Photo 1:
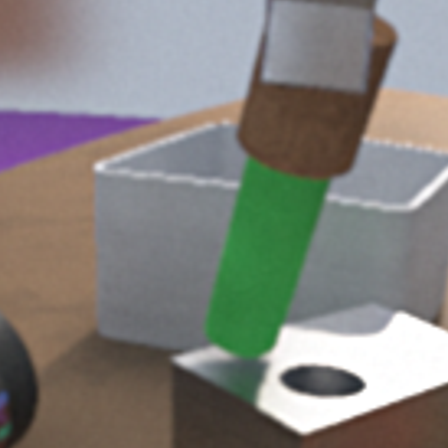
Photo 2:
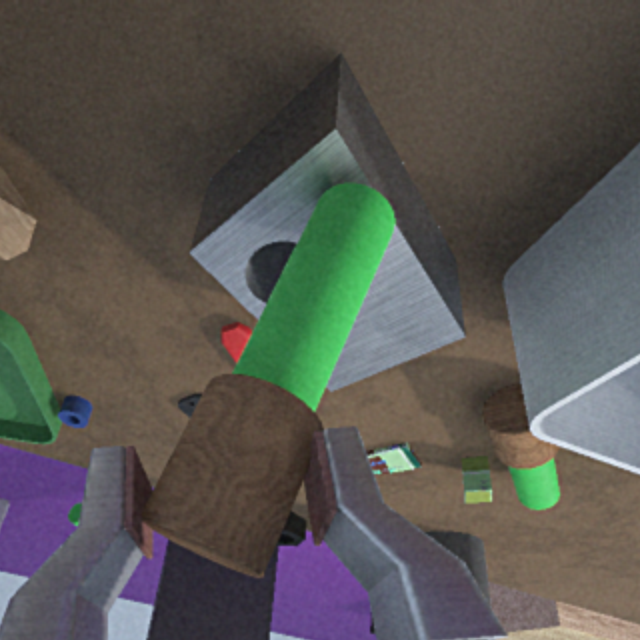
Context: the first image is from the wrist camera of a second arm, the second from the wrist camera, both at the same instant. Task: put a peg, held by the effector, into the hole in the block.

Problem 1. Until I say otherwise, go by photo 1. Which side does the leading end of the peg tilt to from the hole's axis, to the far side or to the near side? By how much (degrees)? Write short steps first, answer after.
If it were straight, the peg would be seen about 68° from end-on
It's seen about 52° from end-on
Its rear end leans 68 - 52 = 16° to the near side, so its leading end points to the far side
Final answer: far side, 16°
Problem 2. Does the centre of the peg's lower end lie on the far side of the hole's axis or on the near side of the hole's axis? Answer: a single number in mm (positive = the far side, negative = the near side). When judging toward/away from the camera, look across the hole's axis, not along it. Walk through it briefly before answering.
Photo 1: leading end at (241, 332), hole at (323, 380)
Photo 2: leading end at (353, 221), hole at (282, 276)
Let g be the gap along the axis, d the offset away from photo 1's camera, and s the offset to the right in photo 1
s ≈ -25.1 mm
In photo 1 it looks 12.4 mm out along the axis: 0.91 g + 0.42 d + 0.02 s = 12.4
In photo 2 it looks 17.9 mm across the axis (right is positive): 1.0 d = 17.9
Solving: g = 5.9 mm, d = 17.9 mm
Final answer: 17.9
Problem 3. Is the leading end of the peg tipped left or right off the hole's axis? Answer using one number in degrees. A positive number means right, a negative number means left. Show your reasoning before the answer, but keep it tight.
Leading end at (241, 332)
50 mm back along its center line: (281, 194)
If it were straight, that would be at (249, 170)
The difference has a component of 34.8 px right
At about 3.66 px/mm, that's 34.8 / 3.66 = 9.5 mm
Its rear end leans asin(9.5 / 50) = 11° that way, so its leading end points left
Final answer: -11
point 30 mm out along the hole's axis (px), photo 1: (333, 282)
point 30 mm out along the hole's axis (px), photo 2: (274, 340)
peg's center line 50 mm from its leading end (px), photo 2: (286, 363)
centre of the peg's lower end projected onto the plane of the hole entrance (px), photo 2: (354, 208)
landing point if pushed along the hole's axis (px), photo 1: (240, 350)
